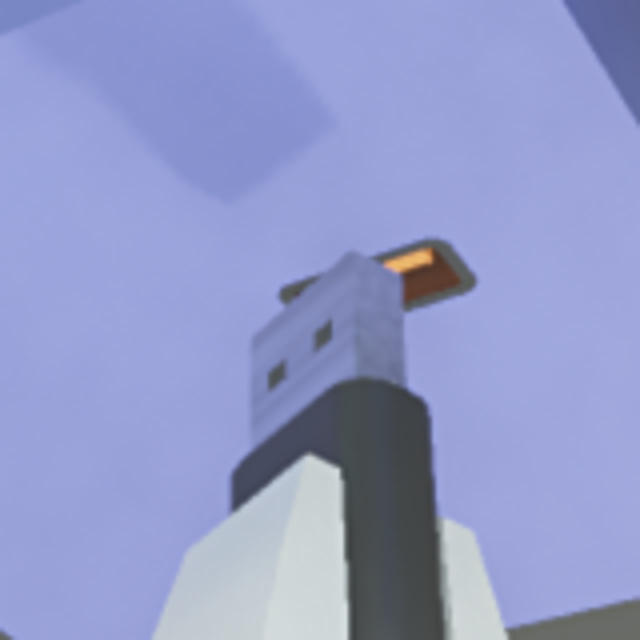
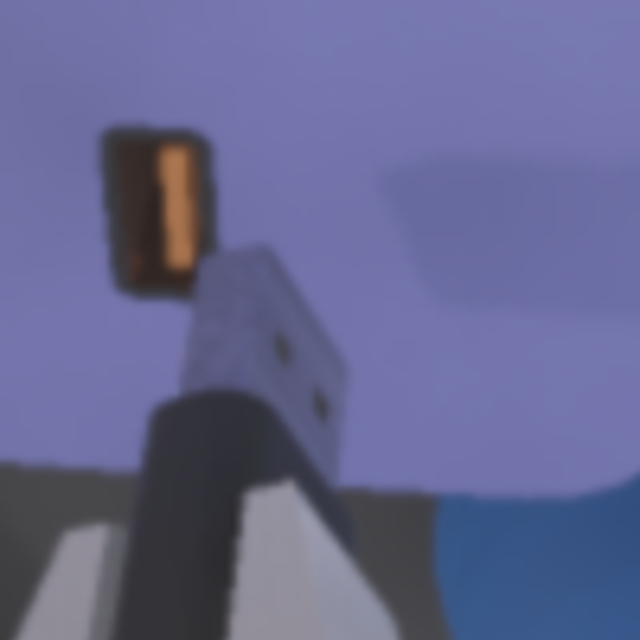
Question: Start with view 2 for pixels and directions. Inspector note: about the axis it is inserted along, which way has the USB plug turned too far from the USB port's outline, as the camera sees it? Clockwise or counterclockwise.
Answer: counterclockwise
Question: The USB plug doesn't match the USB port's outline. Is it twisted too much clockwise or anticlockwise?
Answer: anticlockwise
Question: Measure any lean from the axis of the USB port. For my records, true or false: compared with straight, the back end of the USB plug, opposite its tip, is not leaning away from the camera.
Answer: False
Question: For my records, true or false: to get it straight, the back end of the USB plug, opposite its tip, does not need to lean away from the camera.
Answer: True
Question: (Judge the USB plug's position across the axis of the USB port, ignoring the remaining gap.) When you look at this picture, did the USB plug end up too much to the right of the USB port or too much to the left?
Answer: right
